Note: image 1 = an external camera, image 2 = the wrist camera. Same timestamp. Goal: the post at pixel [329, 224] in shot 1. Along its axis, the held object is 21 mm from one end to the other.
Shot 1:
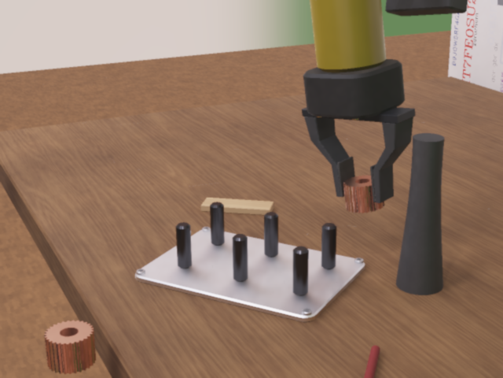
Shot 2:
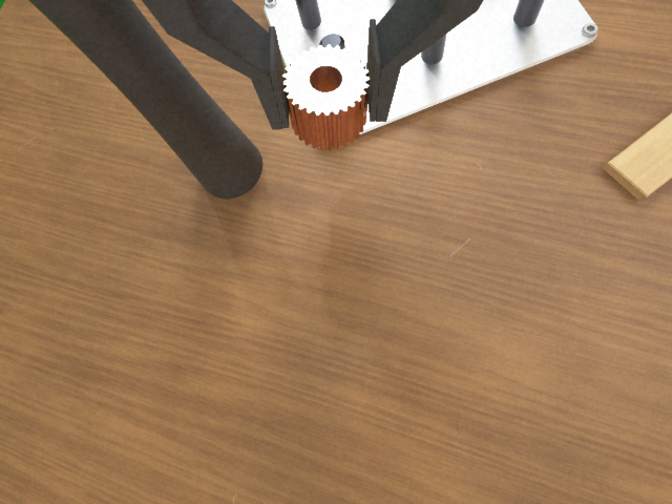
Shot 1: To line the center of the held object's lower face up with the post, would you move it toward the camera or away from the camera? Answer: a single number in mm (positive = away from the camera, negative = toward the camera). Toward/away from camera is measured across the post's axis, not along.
-29.4

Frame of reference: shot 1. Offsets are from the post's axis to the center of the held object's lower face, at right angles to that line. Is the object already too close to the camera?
No

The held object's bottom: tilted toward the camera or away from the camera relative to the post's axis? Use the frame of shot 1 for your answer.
Toward

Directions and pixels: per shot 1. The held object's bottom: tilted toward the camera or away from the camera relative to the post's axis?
Toward
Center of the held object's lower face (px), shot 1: (365, 206)
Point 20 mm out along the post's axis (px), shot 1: (329, 199)
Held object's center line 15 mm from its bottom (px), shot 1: (363, 188)
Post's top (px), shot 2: (331, 41)
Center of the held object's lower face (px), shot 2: (328, 117)
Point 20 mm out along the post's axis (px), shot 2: (323, 0)
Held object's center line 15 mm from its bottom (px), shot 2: (326, 90)
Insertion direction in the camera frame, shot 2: [0.14, 0.25, 0.96]
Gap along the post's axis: 4.0 mm
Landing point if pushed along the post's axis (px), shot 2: (330, 123)
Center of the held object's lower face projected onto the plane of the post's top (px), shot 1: (365, 211)
